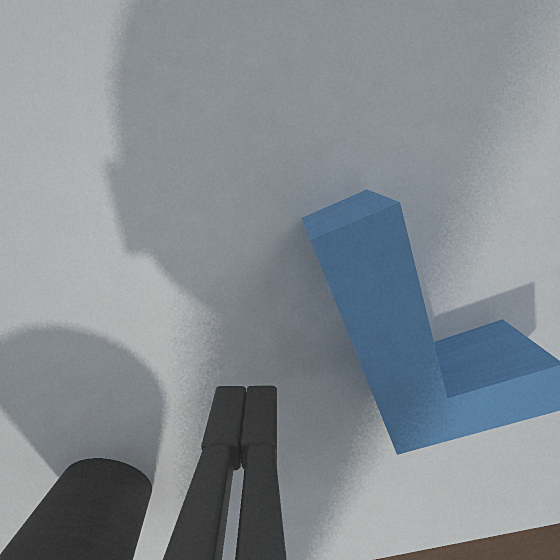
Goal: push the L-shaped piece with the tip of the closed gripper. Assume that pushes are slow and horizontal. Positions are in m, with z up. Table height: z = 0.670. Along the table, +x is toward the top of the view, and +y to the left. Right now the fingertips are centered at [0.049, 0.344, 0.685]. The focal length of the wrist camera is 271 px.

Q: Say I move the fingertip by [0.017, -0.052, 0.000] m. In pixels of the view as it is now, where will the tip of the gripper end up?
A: [404, 358]

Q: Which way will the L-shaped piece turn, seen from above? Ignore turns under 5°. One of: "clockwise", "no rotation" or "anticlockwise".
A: no rotation
